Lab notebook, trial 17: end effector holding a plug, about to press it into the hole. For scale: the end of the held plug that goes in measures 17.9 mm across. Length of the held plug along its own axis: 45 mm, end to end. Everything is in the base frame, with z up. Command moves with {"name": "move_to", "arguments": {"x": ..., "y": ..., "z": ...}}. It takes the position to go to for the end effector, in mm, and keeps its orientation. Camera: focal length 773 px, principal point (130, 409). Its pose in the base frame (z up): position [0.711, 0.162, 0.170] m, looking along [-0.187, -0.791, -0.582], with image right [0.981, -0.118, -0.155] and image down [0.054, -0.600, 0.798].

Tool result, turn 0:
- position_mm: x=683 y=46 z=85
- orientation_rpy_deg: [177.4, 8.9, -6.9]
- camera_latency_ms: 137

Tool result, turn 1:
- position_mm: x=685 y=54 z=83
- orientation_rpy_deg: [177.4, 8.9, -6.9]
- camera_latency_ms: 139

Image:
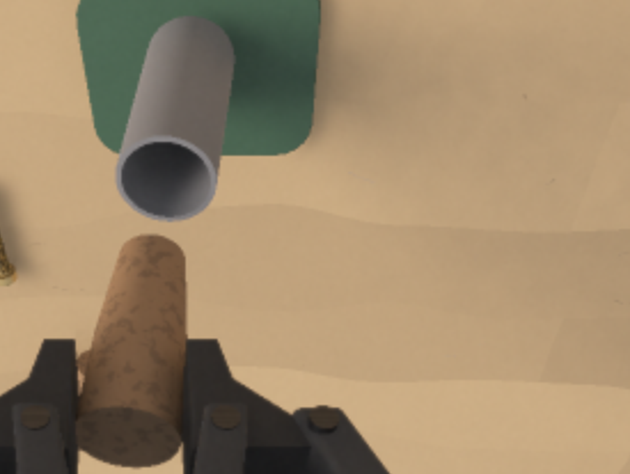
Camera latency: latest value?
139 ms

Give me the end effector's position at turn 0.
x=683 y=46 z=85

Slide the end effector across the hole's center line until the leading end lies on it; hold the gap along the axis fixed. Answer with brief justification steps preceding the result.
Now at x=685 y=54 z=83
Move by x=2 y=10 z=0
x: 685 + 2 = 687
y: 54 + 10 = 64
z: 83 + 0 = 83
Final answer: {"name": "move_to", "arguments": {"x": 687, "y": 64, "z": 83}}
